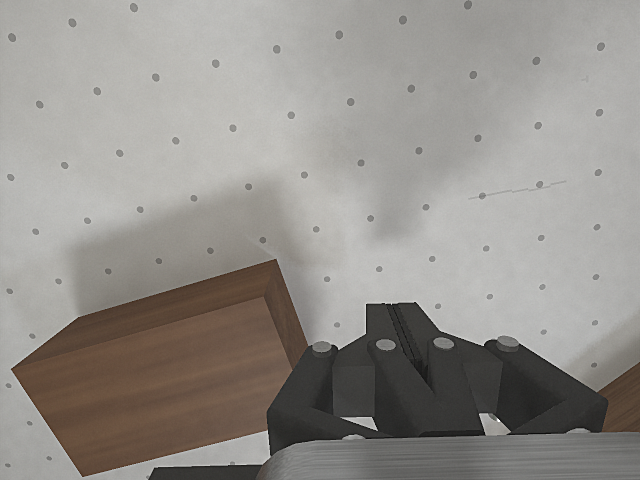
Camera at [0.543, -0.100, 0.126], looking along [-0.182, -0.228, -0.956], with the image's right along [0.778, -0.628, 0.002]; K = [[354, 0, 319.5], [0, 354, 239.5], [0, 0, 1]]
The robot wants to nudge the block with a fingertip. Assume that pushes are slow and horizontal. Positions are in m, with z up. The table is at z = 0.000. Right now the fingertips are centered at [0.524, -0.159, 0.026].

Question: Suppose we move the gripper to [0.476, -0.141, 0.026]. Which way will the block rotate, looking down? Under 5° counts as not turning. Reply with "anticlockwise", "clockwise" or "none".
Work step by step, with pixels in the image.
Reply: The push goes from [390, 323] to [239, 365].
In the image, it goes mostly left.
The center of mass is at [183, 363]. Projected to the push's height, it's at [172, 382].
The push's line passes through the center of mass.
Pushing left, through the center of mass, slides it with almost no turn.
Answer: none

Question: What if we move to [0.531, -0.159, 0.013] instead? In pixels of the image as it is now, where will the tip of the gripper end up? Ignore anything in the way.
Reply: [398, 293]

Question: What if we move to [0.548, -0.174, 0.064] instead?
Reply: [556, 400]

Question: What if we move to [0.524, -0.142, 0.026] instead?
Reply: [358, 284]

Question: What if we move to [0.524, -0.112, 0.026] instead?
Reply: [293, 208]

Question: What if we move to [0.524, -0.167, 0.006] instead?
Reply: [392, 309]
